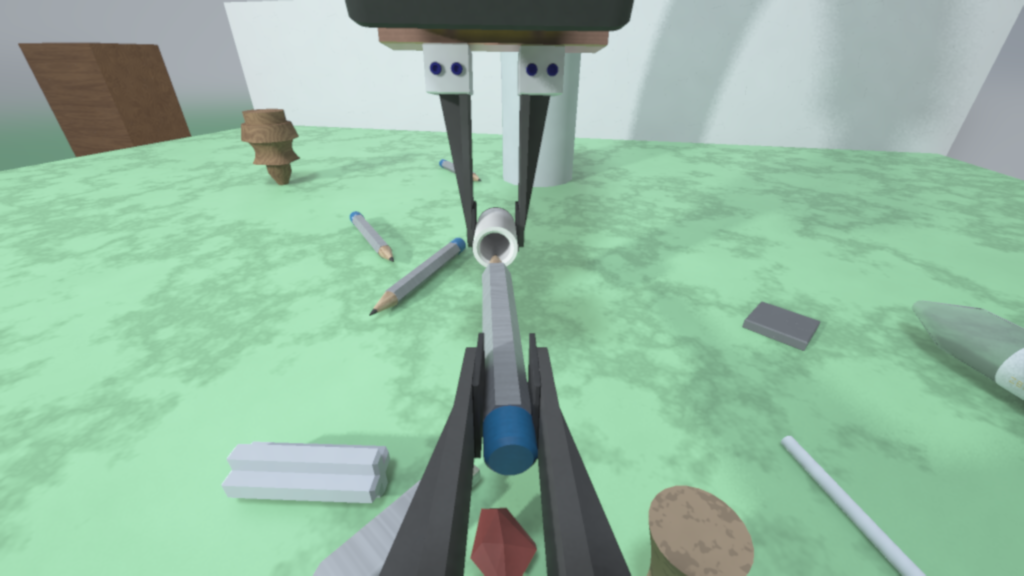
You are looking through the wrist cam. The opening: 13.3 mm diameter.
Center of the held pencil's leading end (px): (495, 254)
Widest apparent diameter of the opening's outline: 31 px
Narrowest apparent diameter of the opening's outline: 30 px
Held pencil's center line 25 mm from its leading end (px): (497, 282)
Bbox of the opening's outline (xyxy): [479, 233, 510, 262]
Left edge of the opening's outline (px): (479, 247)
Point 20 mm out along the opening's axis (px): (494, 266)
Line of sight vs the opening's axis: 20°
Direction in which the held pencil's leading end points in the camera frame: [-0.07, -0.46, 0.88]
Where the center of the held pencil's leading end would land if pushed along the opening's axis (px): (495, 247)
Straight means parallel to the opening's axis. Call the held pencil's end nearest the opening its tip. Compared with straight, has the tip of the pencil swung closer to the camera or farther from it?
closer
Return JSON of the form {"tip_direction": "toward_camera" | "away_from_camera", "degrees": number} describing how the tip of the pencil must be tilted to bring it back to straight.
{"tip_direction": "away_from_camera", "degrees": 2}
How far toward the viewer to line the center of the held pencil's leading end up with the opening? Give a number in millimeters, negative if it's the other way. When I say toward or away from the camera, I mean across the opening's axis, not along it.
-0.3
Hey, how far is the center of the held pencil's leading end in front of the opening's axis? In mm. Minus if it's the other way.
0.3
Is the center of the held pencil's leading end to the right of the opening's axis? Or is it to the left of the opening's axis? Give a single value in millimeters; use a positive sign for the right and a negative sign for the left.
0.0
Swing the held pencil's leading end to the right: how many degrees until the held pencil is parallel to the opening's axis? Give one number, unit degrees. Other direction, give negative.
3
